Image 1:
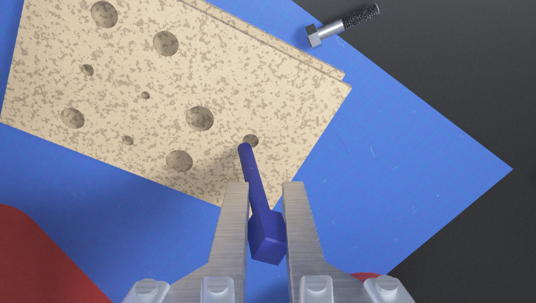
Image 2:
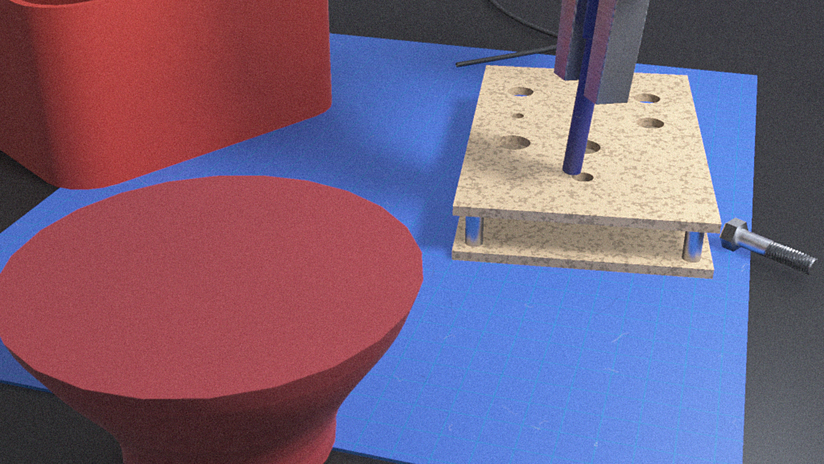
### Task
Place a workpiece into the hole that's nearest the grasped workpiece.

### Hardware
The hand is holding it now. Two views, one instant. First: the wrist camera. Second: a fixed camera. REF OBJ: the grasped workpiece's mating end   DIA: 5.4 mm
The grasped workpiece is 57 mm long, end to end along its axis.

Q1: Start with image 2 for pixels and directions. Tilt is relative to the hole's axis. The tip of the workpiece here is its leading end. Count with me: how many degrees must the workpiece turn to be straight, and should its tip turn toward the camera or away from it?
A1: 8 degrees, toward the camera.
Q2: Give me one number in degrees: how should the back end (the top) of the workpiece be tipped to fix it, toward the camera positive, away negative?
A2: -8°
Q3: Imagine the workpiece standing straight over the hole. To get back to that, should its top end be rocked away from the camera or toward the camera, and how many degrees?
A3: Away from the camera, 8 degrees.
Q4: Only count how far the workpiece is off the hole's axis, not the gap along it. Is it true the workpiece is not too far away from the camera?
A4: No
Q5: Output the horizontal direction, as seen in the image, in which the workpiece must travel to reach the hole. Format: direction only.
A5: right
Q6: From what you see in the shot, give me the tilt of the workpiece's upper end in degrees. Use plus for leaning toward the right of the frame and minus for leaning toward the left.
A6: 5°
